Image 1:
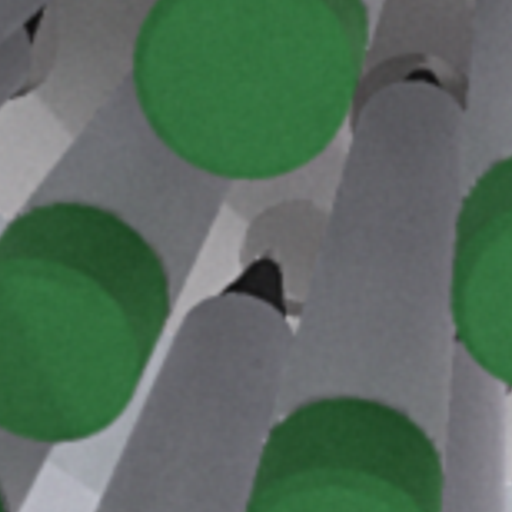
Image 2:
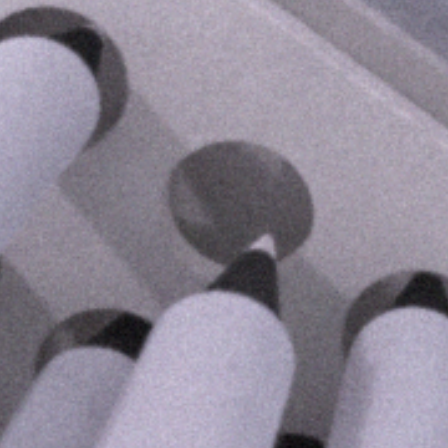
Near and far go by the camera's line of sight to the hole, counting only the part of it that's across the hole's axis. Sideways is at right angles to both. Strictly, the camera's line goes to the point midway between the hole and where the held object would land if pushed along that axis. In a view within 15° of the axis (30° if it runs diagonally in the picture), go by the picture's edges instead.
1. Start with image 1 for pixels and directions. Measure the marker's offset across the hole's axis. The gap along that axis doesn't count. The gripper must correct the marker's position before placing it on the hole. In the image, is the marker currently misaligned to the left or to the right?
To the left
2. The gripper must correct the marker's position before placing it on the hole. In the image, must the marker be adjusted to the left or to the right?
To the right
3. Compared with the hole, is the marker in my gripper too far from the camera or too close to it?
It's too close to the camera.
